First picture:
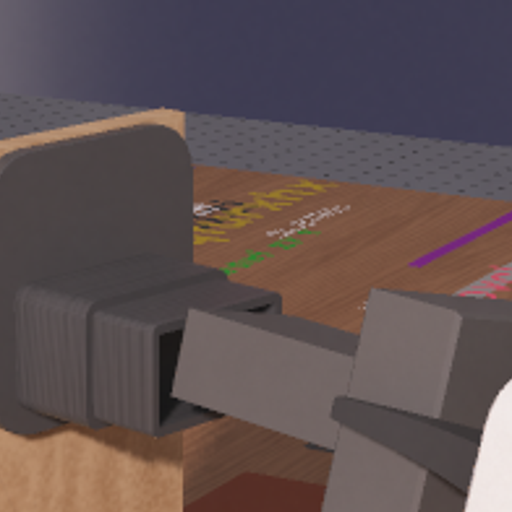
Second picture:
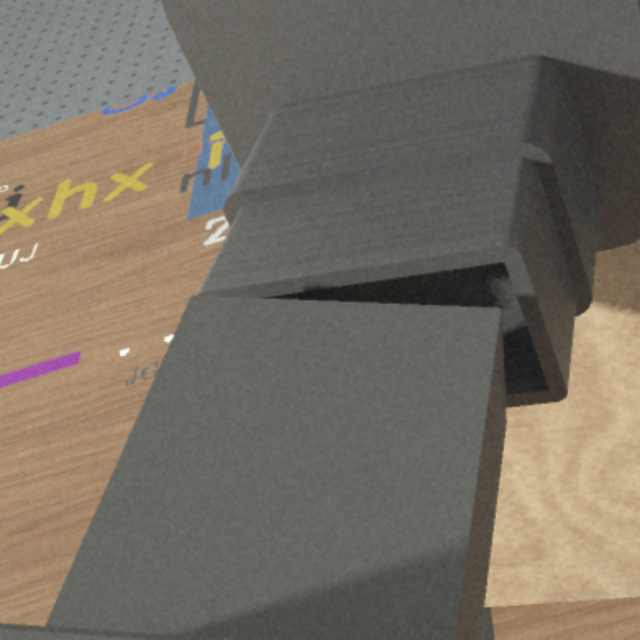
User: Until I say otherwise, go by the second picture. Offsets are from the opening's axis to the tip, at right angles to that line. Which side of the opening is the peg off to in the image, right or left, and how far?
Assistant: Left, 3 mm

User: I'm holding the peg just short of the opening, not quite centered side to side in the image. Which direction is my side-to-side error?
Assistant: Leftward.

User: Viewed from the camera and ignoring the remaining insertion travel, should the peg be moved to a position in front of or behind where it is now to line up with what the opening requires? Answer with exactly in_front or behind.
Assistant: behind

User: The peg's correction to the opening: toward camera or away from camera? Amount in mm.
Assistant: Away from camera, 2 mm.

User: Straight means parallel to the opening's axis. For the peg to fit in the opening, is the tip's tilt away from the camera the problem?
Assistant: No

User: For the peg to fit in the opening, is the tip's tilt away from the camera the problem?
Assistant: No

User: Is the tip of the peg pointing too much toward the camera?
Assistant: Yes

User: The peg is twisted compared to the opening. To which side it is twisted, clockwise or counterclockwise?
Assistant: Clockwise

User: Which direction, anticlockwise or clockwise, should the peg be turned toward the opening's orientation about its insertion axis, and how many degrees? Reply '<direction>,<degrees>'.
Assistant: anticlockwise,14

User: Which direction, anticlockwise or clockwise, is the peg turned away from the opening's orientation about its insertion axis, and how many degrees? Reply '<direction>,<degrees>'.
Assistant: clockwise,14

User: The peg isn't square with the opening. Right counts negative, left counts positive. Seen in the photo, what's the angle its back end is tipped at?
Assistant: -2°

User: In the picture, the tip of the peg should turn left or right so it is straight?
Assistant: right
